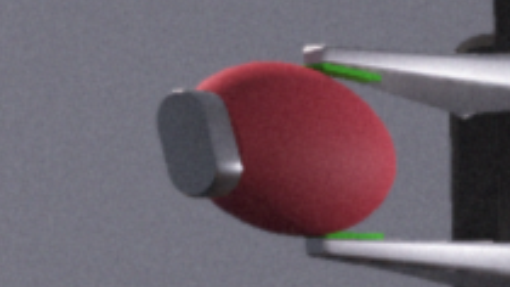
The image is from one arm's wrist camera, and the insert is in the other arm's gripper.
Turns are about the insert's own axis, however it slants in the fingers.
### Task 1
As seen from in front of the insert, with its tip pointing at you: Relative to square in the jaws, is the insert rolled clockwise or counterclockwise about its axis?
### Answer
Counterclockwise
